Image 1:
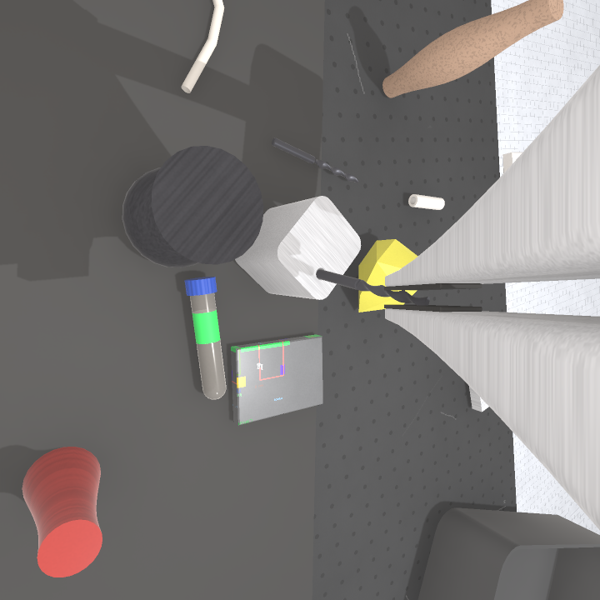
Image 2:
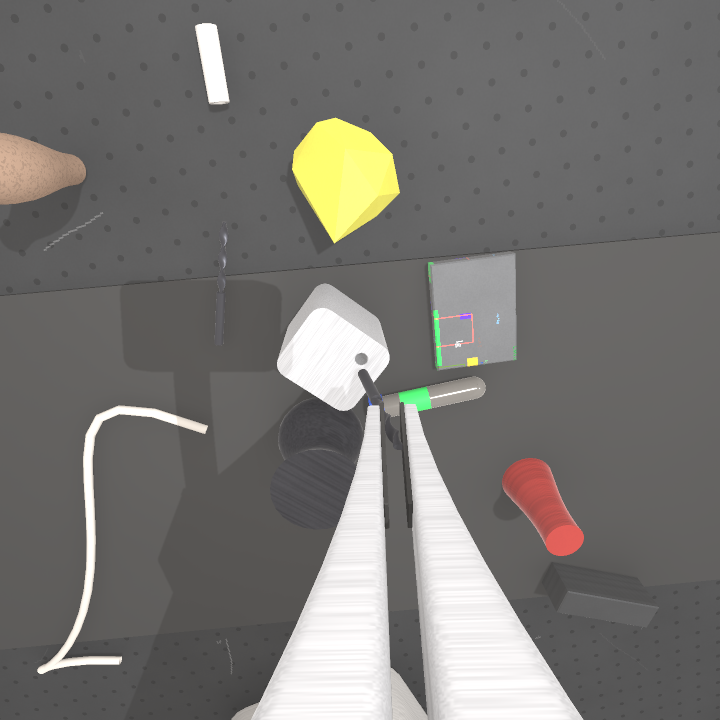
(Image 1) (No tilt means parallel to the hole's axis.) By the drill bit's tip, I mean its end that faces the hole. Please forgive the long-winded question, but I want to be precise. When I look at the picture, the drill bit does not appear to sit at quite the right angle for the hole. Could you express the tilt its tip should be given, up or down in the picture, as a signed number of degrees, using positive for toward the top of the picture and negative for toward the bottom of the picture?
-8°
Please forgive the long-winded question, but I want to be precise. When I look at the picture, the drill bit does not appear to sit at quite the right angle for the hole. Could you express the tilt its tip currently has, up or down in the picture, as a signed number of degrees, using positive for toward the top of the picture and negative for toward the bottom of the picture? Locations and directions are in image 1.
+8°
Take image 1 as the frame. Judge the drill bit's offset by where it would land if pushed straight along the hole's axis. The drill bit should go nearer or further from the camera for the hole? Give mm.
Further, 4 mm.
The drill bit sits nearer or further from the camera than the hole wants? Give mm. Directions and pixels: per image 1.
Nearer, 4 mm.
